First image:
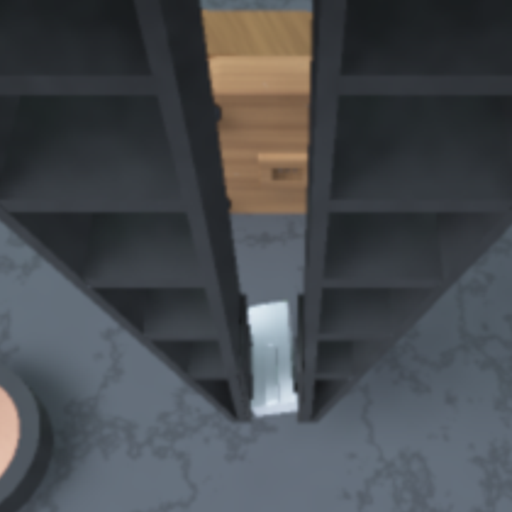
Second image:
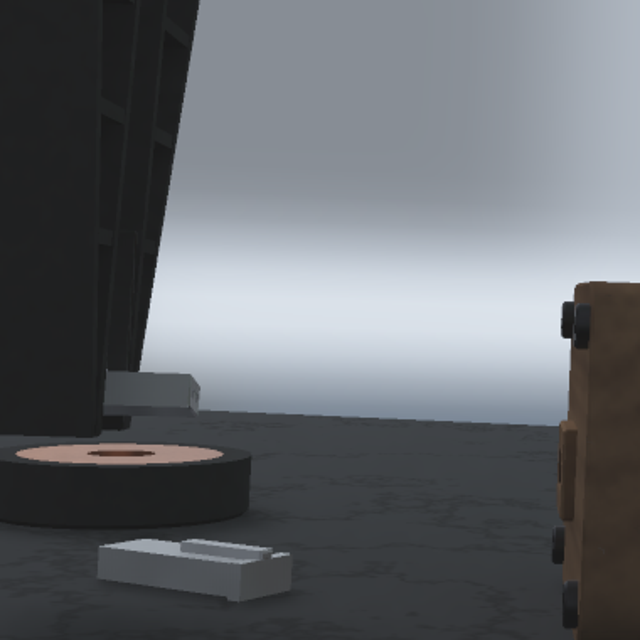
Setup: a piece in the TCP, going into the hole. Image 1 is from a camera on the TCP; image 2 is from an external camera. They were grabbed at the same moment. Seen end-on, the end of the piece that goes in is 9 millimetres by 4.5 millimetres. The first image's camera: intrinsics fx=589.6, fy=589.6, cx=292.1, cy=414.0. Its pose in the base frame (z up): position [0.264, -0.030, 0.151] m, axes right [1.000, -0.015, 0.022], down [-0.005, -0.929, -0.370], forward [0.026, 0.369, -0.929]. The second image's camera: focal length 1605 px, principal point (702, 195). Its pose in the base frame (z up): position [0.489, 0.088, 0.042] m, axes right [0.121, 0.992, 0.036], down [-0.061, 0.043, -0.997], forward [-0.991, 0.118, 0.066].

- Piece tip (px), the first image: (270, 308)
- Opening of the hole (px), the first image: (287, 174)
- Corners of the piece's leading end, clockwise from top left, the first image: (250, 306), (286, 300), (290, 310), (254, 316)
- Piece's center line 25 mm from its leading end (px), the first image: (275, 402)
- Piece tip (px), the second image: (195, 396)
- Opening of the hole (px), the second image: (559, 468)
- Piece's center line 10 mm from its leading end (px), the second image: (118, 393)
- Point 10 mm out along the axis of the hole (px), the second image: (485, 467)
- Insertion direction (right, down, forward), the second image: [0.99, 0.04, 0.12]
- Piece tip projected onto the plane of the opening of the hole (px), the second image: (561, 406)
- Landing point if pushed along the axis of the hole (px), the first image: (270, 152)
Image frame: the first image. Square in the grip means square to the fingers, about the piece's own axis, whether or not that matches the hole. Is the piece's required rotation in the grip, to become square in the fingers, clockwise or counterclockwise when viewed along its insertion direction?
Clockwise
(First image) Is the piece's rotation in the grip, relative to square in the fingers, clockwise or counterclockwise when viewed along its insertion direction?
Counterclockwise
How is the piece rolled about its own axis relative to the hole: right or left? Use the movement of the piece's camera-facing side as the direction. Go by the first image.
Left
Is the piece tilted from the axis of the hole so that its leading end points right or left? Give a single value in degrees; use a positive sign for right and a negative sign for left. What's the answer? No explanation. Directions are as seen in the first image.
-3
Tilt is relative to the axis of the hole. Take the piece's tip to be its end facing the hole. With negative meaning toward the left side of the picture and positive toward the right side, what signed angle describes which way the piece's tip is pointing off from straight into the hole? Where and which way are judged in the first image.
-3°
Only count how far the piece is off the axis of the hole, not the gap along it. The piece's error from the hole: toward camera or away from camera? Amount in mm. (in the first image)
Toward camera, 8.2 mm.
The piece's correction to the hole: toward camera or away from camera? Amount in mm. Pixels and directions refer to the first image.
Away from camera, 8.2 mm.
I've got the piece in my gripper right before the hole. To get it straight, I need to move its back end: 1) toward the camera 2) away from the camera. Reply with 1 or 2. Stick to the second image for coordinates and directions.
2
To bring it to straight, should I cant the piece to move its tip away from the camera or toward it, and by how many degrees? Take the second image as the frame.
Tip toward the camera, 3°
